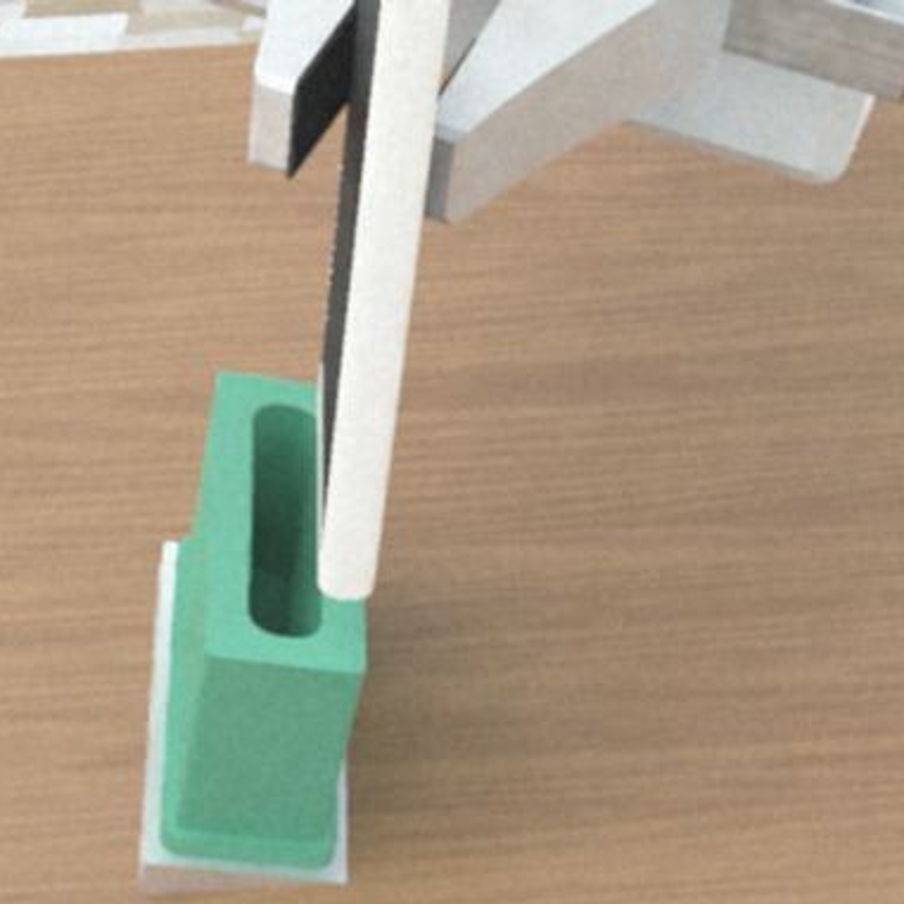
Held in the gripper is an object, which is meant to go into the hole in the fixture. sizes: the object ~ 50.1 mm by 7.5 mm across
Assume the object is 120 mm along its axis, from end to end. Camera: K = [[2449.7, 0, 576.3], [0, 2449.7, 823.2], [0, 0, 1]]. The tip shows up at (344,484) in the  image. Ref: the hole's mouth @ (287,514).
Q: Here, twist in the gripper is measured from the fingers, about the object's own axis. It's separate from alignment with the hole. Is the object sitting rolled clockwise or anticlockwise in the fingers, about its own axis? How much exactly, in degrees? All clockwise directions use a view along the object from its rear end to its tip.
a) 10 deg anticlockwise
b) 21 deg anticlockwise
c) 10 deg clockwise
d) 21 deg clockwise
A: b
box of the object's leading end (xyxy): [318, 380, 372, 598]
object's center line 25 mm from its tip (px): (360,343)
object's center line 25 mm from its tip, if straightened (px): (374,345)
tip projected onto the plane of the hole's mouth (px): (332,539)

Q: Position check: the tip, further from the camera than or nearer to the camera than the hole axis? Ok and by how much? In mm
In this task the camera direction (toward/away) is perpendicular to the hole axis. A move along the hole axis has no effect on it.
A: nearer, 3.6 mm

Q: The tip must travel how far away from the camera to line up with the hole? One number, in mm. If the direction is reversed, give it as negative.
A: 3.6
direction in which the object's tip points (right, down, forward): [-0.16, 0.68, 0.72]
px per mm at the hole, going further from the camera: 4.3

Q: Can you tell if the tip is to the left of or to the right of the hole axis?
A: right

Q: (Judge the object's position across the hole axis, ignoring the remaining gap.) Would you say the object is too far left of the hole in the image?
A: No
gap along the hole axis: 10.8 mm

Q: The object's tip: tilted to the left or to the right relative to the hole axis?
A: right

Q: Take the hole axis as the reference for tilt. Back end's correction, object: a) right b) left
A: a
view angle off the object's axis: 51 deg
